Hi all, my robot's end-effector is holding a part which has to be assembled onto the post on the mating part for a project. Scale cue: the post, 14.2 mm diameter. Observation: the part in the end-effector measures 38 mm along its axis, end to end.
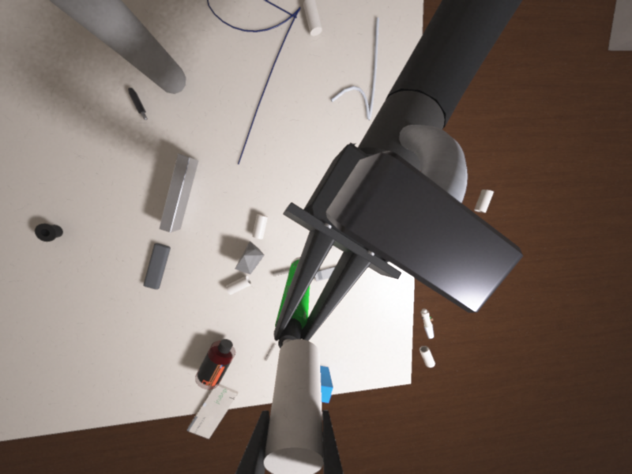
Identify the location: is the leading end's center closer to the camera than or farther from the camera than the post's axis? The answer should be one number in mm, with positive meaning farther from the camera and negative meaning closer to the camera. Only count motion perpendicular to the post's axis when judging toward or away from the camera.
-23.9
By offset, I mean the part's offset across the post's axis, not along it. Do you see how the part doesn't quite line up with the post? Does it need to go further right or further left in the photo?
It needs to go further left.
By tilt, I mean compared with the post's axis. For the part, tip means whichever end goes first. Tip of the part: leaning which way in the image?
Left
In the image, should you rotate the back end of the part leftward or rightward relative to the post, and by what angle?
Leftward, 3°
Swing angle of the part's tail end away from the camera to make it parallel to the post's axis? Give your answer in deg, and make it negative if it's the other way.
-8
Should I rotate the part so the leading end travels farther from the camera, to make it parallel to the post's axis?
yes
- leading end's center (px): (299, 353)
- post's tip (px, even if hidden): (286, 357)
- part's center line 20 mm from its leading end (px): (297, 399)
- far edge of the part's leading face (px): (297, 366)
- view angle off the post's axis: 45°
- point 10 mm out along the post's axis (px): (283, 372)
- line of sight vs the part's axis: 51°
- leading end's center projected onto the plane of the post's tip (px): (302, 323)
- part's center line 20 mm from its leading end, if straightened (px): (295, 394)
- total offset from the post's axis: 24.7 mm
